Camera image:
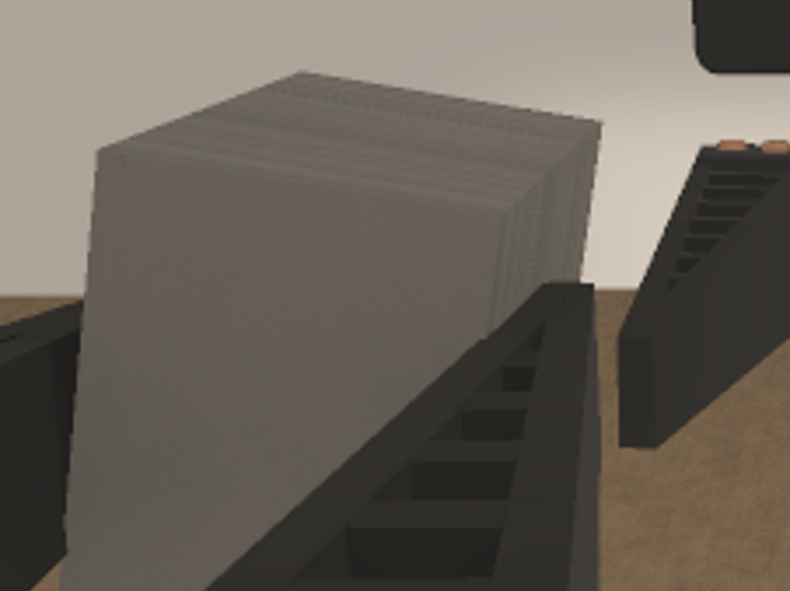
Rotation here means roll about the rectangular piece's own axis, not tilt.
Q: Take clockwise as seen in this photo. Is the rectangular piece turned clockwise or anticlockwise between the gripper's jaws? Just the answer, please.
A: Clockwise

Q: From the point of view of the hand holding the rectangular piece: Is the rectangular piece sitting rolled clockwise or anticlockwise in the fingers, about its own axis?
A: Clockwise

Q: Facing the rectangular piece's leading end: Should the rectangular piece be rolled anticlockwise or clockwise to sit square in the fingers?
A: Clockwise

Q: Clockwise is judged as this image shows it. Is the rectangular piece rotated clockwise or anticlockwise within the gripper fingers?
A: Clockwise
